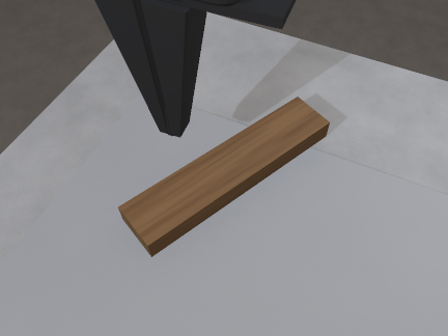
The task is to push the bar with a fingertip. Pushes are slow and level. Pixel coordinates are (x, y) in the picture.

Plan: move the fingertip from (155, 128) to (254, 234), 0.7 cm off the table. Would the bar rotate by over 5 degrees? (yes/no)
yes
